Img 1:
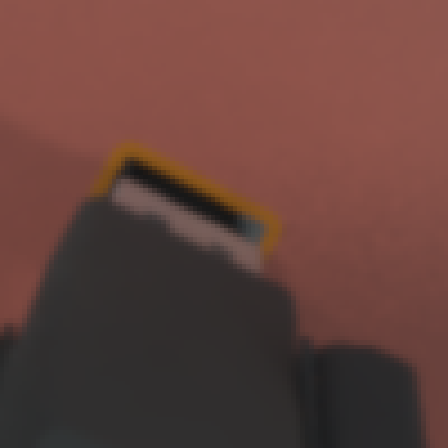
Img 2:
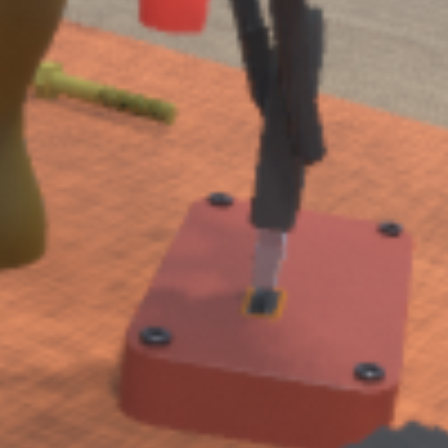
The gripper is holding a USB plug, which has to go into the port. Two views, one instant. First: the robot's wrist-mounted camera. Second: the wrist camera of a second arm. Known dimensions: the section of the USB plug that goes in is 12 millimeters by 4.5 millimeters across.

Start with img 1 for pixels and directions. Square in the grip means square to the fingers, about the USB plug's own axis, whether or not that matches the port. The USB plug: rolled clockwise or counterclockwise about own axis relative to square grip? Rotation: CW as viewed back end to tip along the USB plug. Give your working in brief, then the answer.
Across its tip, its midline runs from (109, 201) to (249, 272)
Square in the fingers, that would run from (100, 232) to (258, 241)
So it's rolled about 25° clockwise
So: clockwise
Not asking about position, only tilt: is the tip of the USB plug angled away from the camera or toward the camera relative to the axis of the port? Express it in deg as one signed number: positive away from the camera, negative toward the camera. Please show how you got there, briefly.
Tip at (179, 237)
30 mm back along its center line: (155, 380)
If it were straight, that would be at (155, 380)
The difference has a component of 0.3 px toward the camera
At about 15.1 px/mm, that's 0.3 / 15.1 = 0.0 mm
Its back end leans asin(0.0 / 30) = 0° that way
So: 0
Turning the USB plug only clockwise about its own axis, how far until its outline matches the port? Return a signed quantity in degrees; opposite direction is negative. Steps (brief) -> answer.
Across its tip, its midline runs from (109, 201) to (249, 272)
Matched to the port, that would run from (109, 201) to (249, 272)
So it's rolled about 0°
So: 0
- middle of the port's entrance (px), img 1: (184, 216)
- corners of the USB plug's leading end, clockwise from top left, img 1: (122, 176), (263, 248), (235, 296), (95, 225)
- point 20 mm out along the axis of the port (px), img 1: (170, 298)
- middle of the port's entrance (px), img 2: (264, 302)
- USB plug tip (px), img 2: (266, 276)
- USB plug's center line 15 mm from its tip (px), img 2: (277, 199)
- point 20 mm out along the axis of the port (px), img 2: (278, 199)
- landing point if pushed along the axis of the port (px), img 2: (262, 301)
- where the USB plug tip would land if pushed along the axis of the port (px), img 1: (182, 219)
